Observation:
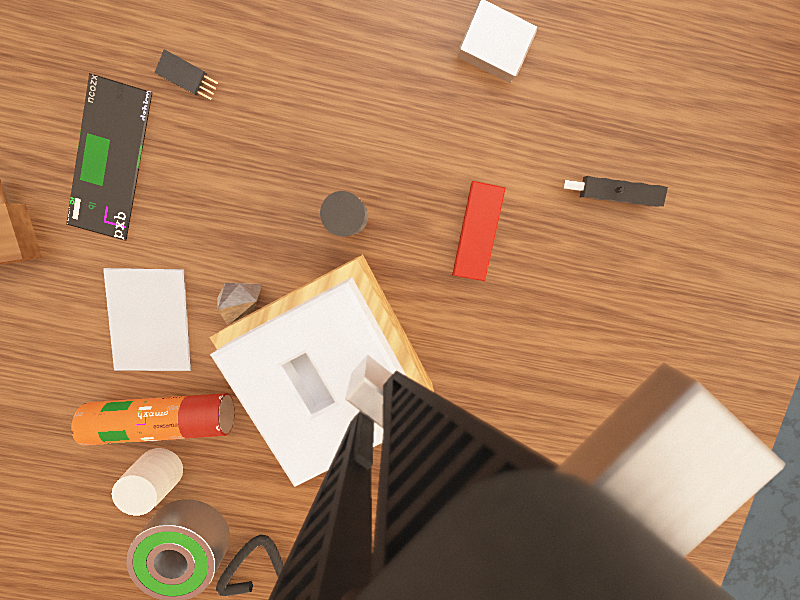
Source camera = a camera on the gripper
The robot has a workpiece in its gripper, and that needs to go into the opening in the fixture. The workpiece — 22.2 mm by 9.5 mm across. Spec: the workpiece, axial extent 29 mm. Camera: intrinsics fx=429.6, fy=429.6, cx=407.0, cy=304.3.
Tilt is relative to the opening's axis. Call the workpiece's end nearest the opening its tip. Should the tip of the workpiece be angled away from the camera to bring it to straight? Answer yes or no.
no

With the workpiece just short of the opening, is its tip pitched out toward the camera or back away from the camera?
Back away from the camera

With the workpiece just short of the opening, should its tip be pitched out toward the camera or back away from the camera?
Out toward the camera

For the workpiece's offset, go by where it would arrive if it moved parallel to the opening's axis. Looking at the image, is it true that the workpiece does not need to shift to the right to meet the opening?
Yes

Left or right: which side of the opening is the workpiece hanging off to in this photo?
right

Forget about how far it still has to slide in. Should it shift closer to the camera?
No

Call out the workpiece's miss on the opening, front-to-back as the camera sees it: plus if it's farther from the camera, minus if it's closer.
-13.1 mm

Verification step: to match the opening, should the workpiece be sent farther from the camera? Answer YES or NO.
YES

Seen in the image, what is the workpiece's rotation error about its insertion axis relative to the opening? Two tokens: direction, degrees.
anticlockwise 22

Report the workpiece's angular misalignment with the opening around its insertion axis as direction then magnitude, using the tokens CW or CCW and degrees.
CCW 22

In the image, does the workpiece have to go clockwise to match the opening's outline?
Yes.
